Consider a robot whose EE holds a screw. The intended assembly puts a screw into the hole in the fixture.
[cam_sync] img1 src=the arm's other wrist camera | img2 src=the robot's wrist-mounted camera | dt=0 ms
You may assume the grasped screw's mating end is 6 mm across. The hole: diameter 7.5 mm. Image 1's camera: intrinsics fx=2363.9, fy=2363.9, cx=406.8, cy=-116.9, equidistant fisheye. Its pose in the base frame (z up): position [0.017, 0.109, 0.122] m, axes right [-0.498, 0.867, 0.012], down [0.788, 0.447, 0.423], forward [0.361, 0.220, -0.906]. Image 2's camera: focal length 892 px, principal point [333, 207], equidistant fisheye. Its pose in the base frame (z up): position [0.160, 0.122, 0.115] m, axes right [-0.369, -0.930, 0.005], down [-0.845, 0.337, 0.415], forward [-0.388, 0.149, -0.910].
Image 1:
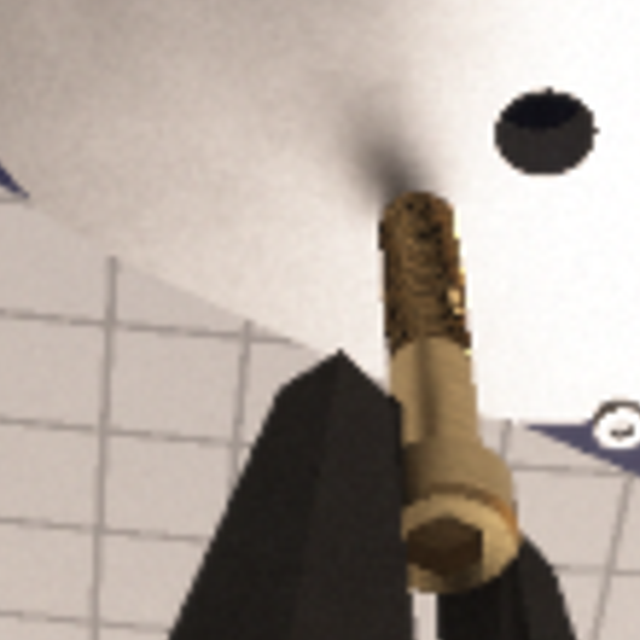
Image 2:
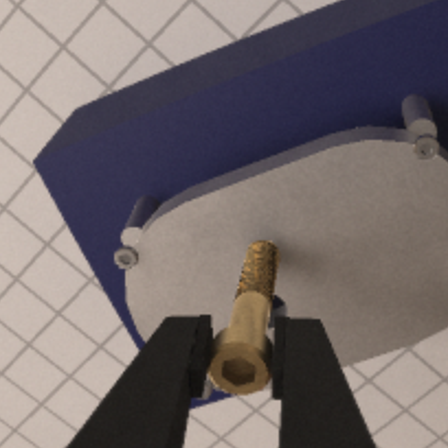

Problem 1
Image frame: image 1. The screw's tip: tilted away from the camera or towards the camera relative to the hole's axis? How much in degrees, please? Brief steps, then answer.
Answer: Tip at [418, 223]
30 mm back along its center line: [440, 492]
If it were straight, that would be at [426, 485]
The difference has a component of 8.8 px away from the camera
At about 12.21 px/mm, that's 8.8 / 12.21 = 0.7 mm
Its rear end leans asin(0.7 / 30) = 1° that way, so its tip points towards the camera
Answer: Towards, 1 degree
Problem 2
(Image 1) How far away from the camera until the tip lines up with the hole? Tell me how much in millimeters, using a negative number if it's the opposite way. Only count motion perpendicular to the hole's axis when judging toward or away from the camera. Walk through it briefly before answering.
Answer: Image 1: tip at [418, 223], hole at [545, 133]
Image 2: tip at [263, 254], hole at [266, 311]
Let g be the gap along the axis, d the offset away from image 1's camera, and s the offset to the right in image 1
s ≈ -9.7 mm
In image 1 it looks 5.4 mm out along the axis: 0.52 g + 0.85 d + 0.05 s = 5.4
In image 2 it looks -9.8 mm out along the axis: 0.52 g - 0.38 d + 0.77 s = -9.8
Solving: g = 0.4 mm, d = 6.7 mm
Answer: -6.7
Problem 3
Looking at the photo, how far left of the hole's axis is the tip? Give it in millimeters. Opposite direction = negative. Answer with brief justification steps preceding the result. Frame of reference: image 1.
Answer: Tip at [418, 223], hole at [545, 133]
Gap along the axis ≈ 0.3 mm
Pushed straight in, it lands at [418, 221]
Its miss has a component of 133.7 px left
Scale that way ≈ 13.84 px/mm
Offset = 133.7 / 13.84 = 9.7 mm
Answer: 9.7
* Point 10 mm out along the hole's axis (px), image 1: [555, 209]
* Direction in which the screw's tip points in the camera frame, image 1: [-0.04, -0.44, 0.90]
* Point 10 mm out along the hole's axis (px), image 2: [263, 341]
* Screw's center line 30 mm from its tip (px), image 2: [242, 351]
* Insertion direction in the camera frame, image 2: [0.00, -0.42, 0.91]
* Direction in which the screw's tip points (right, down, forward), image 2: [0.03, -0.42, 0.91]
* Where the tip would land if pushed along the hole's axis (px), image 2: [263, 253]
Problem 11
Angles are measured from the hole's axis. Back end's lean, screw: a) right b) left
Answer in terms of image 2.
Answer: b
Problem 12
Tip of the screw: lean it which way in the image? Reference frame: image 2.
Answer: Left
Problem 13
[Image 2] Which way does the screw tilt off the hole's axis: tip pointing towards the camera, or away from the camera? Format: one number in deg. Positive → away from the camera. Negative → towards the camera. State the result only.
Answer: -1
